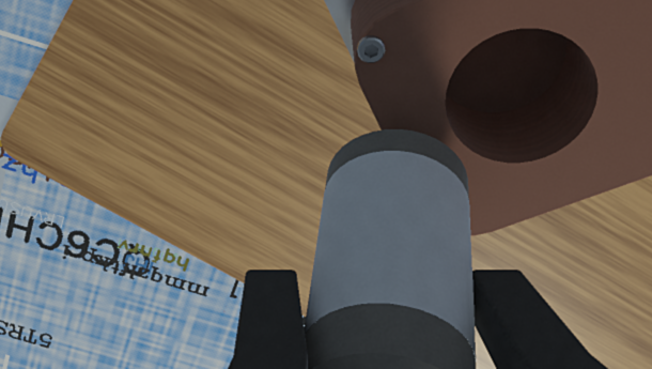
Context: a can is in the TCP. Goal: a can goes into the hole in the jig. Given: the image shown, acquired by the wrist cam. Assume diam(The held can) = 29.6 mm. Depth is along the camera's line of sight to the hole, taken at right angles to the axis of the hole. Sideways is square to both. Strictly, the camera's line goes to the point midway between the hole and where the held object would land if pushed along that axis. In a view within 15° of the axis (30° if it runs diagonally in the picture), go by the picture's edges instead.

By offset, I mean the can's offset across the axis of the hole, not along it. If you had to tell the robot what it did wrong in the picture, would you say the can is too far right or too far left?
I'd say it's too far left.
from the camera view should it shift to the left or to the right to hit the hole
to the right
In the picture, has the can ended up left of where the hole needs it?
Yes
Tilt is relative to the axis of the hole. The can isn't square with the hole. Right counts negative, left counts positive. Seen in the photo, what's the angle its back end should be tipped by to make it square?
-10°
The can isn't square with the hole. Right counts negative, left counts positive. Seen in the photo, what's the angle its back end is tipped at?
10°
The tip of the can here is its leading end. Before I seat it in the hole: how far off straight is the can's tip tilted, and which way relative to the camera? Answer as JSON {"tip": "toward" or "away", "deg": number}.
{"tip": "toward", "deg": 9}
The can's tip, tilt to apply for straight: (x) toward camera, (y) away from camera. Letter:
y
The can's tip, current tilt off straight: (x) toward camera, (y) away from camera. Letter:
x
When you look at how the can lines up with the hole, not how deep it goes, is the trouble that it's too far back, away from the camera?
Yes
